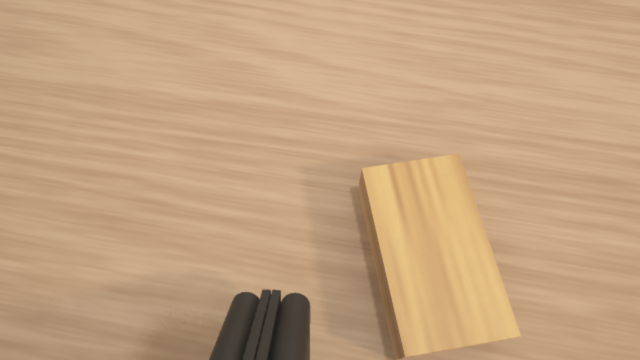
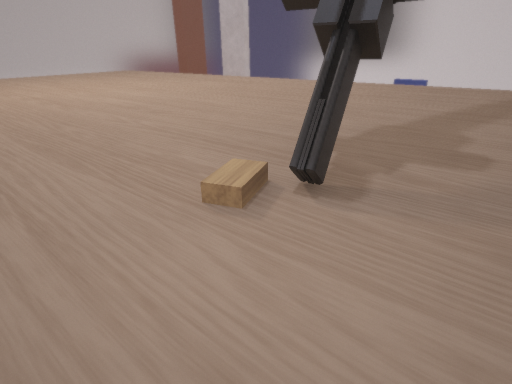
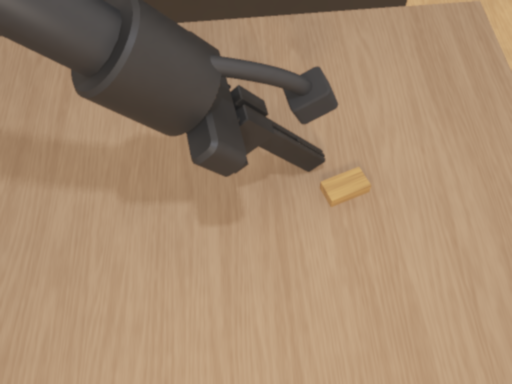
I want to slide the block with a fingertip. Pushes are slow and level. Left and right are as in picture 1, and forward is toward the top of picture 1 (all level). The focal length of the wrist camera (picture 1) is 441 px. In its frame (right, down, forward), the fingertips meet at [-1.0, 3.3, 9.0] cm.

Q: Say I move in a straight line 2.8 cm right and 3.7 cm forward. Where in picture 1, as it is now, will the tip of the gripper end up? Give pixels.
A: [397, 175]

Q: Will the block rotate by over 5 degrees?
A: Yes

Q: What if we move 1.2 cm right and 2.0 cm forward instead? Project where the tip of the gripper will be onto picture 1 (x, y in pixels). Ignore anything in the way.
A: [329, 244]
